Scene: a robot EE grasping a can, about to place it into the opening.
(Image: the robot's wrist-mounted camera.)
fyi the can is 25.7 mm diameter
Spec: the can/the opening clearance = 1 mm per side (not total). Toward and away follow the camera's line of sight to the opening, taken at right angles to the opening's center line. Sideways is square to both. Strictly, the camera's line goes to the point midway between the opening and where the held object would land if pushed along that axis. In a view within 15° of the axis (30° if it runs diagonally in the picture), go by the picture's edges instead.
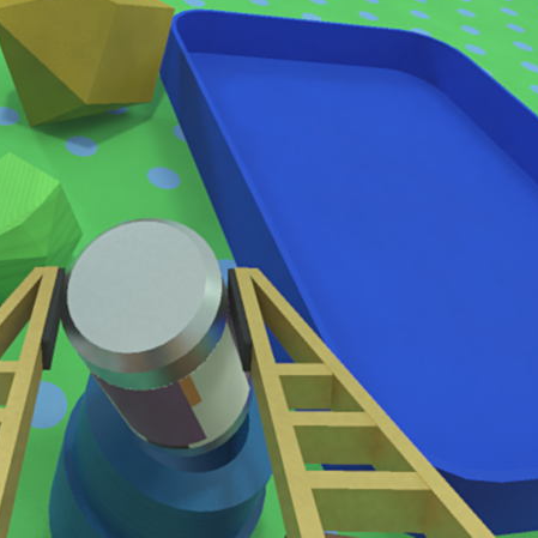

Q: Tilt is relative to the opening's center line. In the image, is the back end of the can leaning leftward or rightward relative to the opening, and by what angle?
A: Leftward, 18.5°
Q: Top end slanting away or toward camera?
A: toward
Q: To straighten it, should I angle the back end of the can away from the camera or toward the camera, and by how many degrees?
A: Away from the camera, 22.4 degrees
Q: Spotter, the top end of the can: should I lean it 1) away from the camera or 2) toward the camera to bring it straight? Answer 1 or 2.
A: 1
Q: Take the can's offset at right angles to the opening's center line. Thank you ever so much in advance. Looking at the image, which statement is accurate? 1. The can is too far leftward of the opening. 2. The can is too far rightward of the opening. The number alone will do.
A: 1
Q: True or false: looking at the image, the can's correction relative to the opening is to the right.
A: True
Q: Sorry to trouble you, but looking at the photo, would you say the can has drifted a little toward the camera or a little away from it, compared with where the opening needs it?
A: toward
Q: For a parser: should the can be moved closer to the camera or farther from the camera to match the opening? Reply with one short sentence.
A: It should be moved farther from the camera.
